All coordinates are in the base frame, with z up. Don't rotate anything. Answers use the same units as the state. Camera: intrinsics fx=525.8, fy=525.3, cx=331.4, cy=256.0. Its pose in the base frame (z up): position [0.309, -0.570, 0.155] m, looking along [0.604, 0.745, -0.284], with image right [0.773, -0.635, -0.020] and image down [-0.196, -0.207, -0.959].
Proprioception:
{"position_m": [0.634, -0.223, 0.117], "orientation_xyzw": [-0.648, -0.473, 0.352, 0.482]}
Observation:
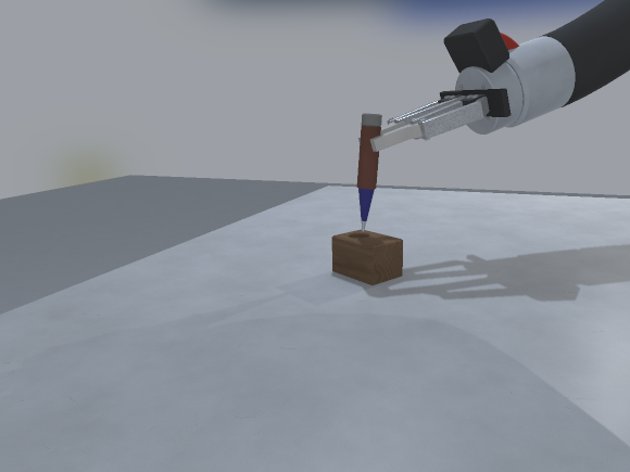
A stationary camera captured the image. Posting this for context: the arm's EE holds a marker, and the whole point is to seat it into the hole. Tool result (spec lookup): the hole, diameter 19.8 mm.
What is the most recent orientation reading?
[-0.648, -0.473, 0.352, 0.482]

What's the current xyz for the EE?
[0.634, -0.223, 0.117]
